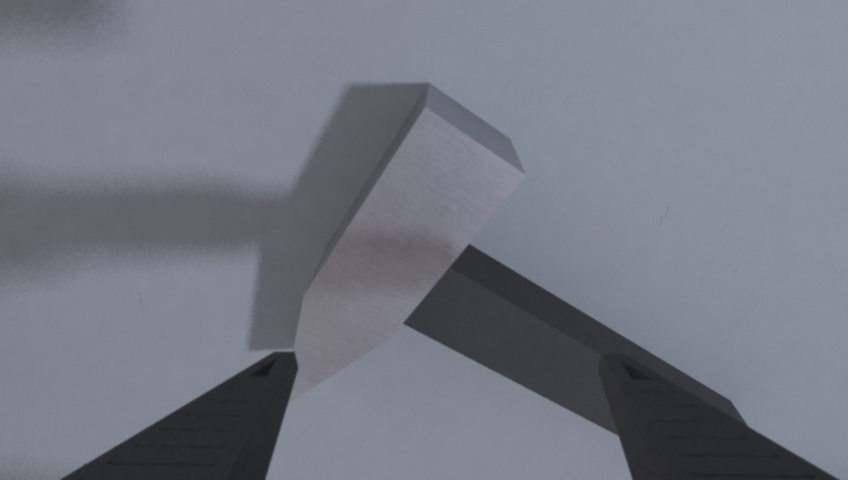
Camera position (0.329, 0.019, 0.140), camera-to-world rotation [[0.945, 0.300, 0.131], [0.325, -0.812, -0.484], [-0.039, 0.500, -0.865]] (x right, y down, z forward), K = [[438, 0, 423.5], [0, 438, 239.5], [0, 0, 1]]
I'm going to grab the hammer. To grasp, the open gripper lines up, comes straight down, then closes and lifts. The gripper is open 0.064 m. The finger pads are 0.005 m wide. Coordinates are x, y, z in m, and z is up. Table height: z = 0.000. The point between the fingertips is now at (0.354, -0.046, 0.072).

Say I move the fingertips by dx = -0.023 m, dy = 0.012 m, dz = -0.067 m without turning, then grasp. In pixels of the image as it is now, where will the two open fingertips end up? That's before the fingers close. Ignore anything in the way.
(293, 166) and (490, 163)

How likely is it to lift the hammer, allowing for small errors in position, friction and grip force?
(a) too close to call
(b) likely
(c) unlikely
c

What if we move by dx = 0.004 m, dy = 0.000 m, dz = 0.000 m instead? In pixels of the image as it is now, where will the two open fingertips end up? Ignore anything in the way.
(314, 364) and (616, 366)

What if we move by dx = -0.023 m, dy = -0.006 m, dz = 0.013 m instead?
(150, 400) and (491, 404)
